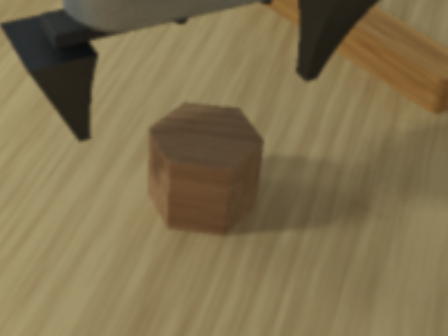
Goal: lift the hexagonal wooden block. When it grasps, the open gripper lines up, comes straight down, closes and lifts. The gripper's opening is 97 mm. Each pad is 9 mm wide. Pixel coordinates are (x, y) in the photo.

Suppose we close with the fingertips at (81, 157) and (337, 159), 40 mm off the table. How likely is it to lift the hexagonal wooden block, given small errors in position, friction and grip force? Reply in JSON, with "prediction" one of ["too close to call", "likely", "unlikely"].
{"prediction": "unlikely"}
